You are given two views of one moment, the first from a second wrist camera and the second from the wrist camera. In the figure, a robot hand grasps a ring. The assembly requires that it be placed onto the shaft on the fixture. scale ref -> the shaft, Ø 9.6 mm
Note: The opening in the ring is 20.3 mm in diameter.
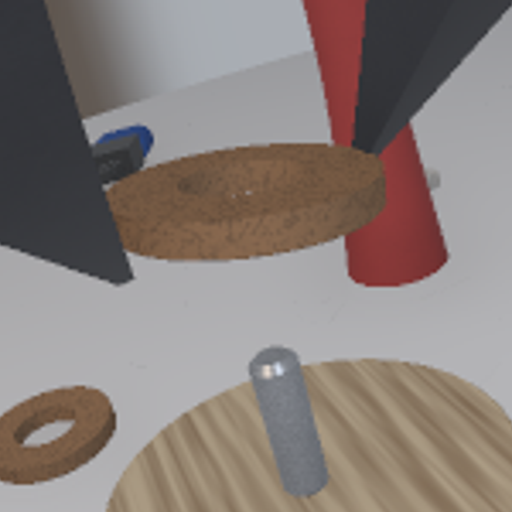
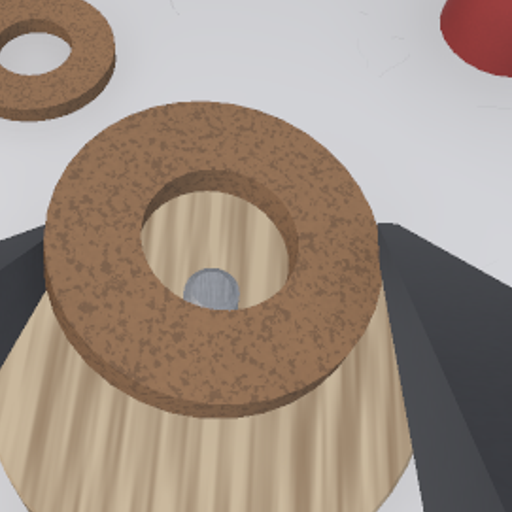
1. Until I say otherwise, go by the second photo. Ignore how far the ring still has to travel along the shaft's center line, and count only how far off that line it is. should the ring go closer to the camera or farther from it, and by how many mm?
farther from the camera, 10.9 mm
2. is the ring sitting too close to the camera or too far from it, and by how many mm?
too close to the camera, 10.9 mm
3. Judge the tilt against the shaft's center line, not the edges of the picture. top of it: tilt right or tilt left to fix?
left
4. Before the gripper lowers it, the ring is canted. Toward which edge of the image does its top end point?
Right
